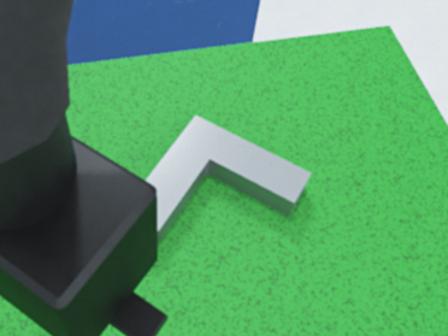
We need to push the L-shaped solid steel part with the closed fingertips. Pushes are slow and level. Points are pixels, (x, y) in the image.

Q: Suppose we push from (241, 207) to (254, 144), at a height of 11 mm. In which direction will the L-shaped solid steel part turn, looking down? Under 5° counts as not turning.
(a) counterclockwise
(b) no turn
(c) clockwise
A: a
